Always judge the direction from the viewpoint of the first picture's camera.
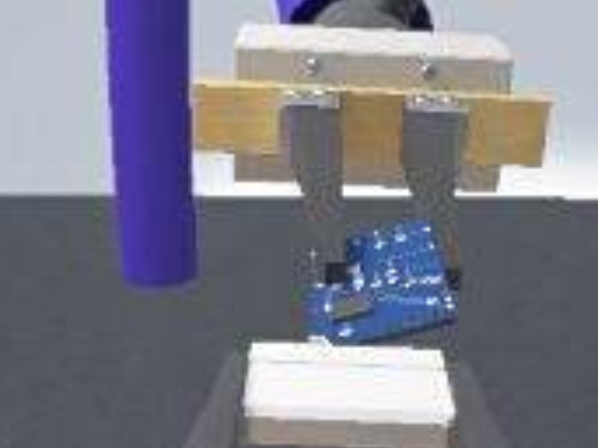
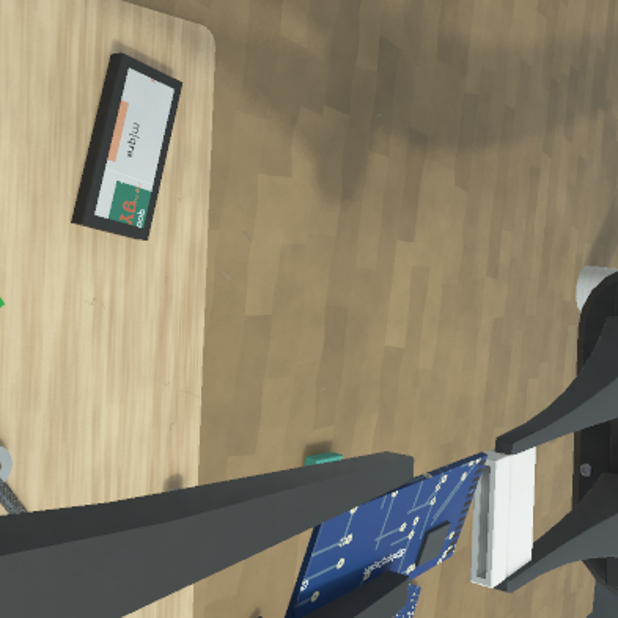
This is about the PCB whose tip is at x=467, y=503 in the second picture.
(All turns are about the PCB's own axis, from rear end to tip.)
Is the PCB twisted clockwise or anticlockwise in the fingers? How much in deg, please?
18.4 degrees anticlockwise
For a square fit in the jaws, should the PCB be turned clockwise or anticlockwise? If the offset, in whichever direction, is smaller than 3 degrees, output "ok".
Clockwise
